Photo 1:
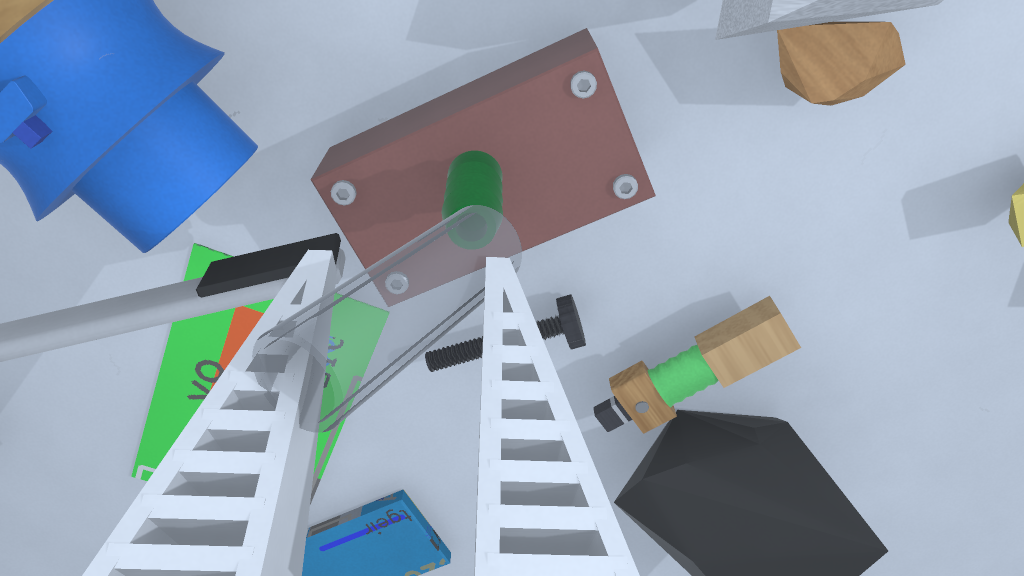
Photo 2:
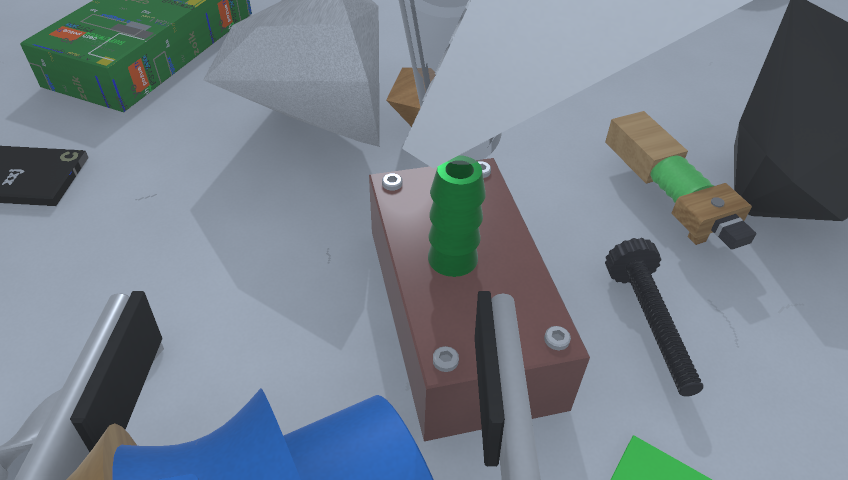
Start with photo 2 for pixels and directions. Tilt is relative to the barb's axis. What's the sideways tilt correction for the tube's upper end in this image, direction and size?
Right, 4°

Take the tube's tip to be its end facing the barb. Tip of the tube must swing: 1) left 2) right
1

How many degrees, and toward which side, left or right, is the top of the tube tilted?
4 degrees, left

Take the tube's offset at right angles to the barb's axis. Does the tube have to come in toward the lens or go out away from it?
in

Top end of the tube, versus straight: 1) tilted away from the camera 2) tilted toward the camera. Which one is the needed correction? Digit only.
1
